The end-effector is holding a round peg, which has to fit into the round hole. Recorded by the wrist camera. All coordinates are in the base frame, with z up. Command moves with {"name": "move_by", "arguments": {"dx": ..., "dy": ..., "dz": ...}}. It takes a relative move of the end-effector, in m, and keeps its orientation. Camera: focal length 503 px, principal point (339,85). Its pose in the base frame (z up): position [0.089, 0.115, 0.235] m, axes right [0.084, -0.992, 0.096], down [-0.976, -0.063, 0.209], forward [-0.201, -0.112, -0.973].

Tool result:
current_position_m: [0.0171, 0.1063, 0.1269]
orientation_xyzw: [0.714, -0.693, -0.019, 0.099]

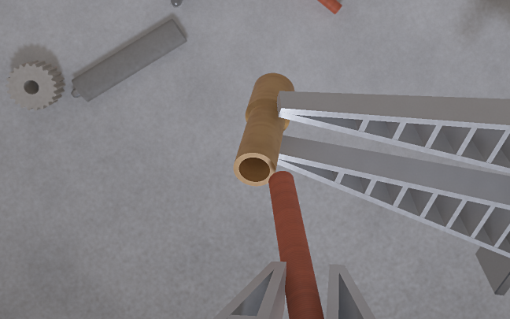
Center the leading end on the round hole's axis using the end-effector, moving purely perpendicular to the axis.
{"name": "move_by", "arguments": {"dx": 0.0000, "dy": 0.0088, "dz": -0.0007}}
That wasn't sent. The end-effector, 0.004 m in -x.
{"name": "move_by", "arguments": {"dx": -0.0040, "dy": 0.0000, "dz": 0.0000}}
